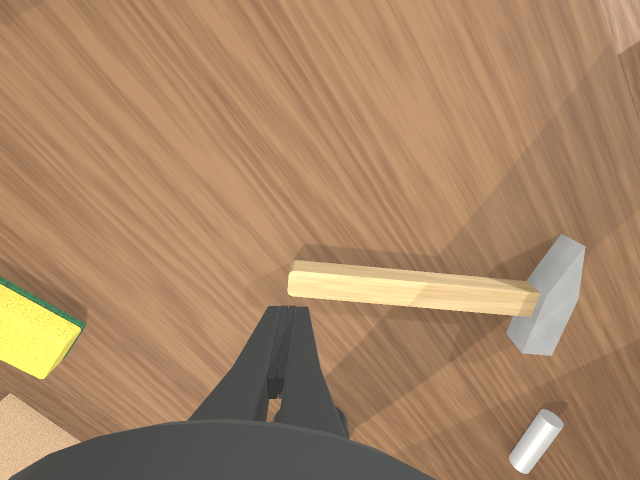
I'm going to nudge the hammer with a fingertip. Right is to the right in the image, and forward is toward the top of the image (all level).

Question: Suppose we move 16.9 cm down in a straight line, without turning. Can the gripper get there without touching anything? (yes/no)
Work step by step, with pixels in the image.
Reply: Path of the gripper's tip: (288, 314) to (307, 192)
Height above the table: 17.8 cm to 0.9 cm
Nothing is in the way.
Answer: yes
